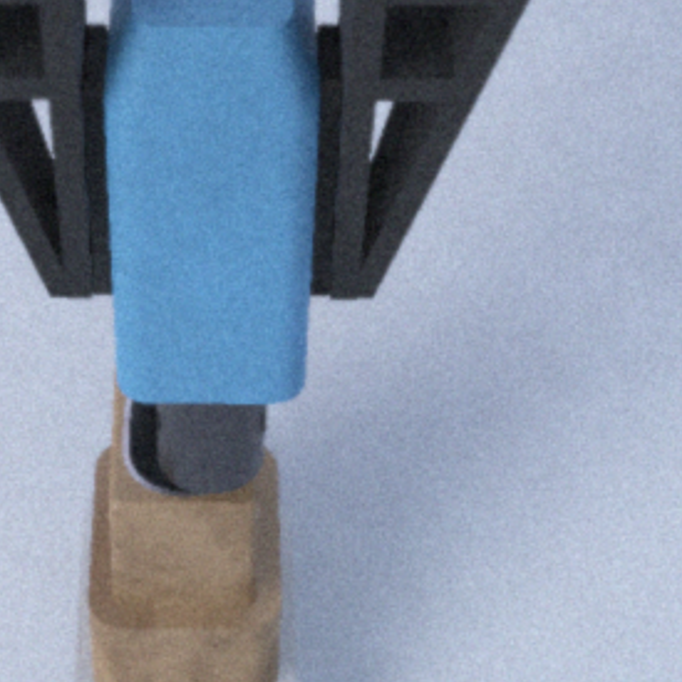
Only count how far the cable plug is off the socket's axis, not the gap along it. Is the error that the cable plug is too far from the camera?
No

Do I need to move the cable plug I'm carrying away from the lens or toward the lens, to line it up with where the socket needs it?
I need to move it away from the lens.

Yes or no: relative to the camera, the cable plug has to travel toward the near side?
No

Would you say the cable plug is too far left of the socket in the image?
No
